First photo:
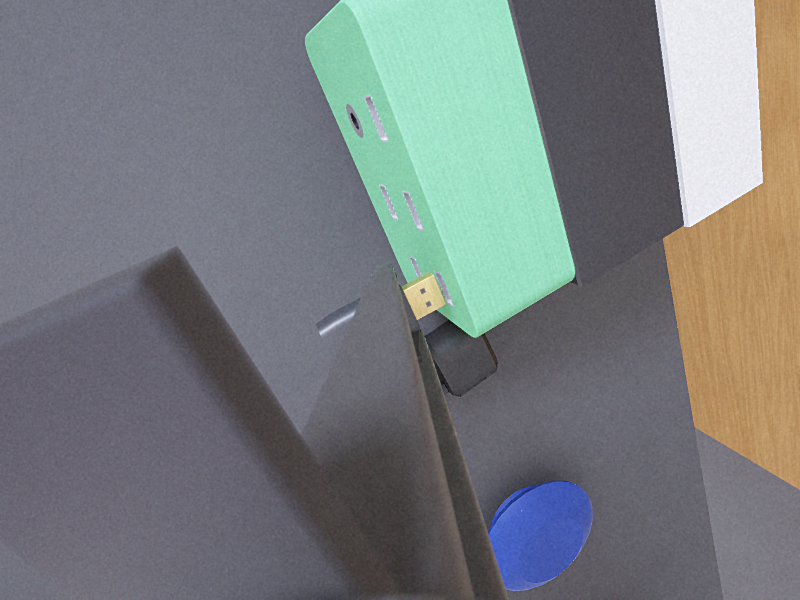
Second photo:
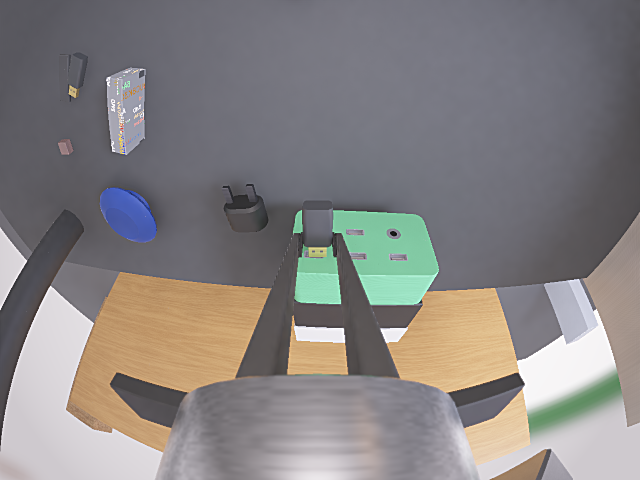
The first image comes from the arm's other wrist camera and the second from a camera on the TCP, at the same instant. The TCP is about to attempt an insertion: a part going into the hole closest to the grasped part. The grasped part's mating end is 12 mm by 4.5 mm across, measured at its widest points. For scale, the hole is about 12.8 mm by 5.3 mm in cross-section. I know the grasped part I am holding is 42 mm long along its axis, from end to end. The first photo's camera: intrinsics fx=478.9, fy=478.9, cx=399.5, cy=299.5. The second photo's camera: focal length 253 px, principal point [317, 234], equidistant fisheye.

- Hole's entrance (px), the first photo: [444, 288]
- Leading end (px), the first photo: [437, 287]
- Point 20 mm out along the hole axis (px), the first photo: [395, 316]
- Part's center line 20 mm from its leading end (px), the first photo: [386, 315]
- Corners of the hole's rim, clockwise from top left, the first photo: [434, 271], [441, 275], [453, 306], [446, 301]
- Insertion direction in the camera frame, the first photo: [0.86, -0.48, 0.18]
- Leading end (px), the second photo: [317, 254]
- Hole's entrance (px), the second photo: [313, 254]
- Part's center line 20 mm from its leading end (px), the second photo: [317, 233]
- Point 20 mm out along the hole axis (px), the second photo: [313, 234]
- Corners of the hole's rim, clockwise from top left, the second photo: [305, 251], [323, 252], [322, 257], [304, 257]
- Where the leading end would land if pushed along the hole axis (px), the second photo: [317, 257]
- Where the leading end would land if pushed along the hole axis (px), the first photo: [444, 284]
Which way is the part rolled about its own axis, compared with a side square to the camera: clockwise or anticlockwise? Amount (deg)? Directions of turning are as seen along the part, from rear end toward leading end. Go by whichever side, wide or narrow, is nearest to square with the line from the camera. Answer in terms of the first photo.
24° clockwise
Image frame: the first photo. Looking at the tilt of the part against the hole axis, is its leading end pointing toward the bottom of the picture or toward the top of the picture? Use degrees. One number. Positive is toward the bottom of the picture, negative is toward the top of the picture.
1
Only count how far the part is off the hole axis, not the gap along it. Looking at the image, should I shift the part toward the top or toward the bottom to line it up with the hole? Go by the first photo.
Shift it toward the bottom of the image.
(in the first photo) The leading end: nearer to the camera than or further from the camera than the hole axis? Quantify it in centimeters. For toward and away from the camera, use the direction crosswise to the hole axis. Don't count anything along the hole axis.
0.3 cm nearer
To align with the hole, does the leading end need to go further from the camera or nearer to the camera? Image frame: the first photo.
Further
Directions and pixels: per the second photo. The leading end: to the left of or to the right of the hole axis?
Right
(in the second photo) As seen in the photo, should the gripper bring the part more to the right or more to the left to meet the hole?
It should bring it more to the left.
